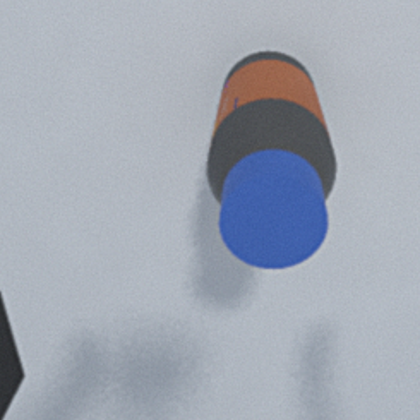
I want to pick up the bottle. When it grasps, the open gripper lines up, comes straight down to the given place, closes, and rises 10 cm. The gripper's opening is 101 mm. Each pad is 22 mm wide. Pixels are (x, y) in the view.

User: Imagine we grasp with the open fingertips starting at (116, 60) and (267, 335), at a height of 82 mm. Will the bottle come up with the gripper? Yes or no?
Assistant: No
